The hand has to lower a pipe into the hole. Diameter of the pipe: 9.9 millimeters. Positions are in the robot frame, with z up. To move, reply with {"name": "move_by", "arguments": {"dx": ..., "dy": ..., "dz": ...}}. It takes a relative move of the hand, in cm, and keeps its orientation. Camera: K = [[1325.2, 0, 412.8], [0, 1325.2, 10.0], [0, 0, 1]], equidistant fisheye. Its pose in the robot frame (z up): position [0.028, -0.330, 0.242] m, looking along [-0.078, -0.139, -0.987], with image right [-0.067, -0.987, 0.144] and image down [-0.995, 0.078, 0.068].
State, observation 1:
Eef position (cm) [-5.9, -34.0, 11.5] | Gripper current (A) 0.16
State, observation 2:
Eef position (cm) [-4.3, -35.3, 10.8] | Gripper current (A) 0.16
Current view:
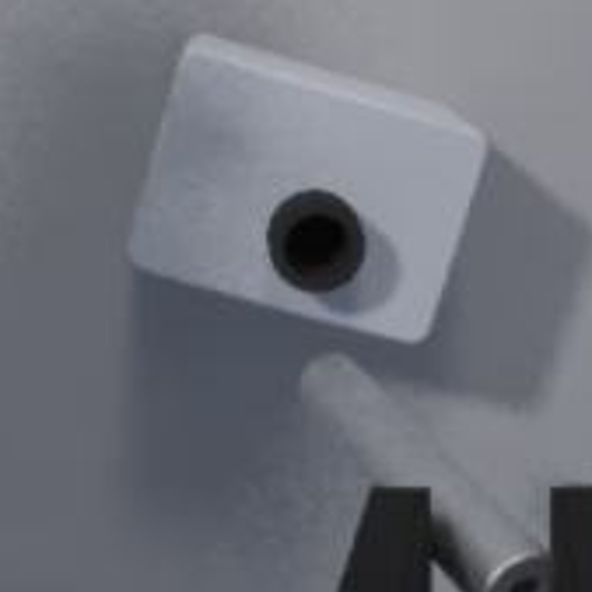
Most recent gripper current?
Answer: 0.16 A
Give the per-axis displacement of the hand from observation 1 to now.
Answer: [1.6, -1.3, -0.7]
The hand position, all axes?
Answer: [-4.3, -35.3, 10.8]
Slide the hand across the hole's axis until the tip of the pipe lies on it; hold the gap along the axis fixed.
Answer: {"name": "move_by", "arguments": {"dx": 1.7, "dy": -0.1, "dz": 0.0}}
